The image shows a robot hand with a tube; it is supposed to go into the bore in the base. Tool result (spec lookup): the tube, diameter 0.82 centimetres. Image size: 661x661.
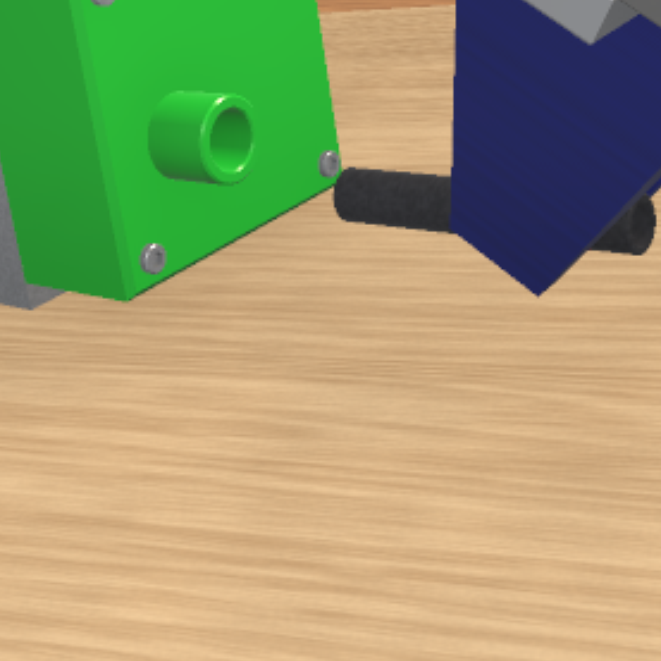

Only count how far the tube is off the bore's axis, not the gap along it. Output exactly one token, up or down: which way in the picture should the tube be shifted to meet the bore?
up

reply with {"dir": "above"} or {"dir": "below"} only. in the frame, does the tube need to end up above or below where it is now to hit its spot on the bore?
{"dir": "above"}

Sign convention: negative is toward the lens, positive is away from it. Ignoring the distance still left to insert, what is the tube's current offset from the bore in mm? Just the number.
2.5

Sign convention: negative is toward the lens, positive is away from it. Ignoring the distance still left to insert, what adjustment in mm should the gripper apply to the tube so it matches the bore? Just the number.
-2.5
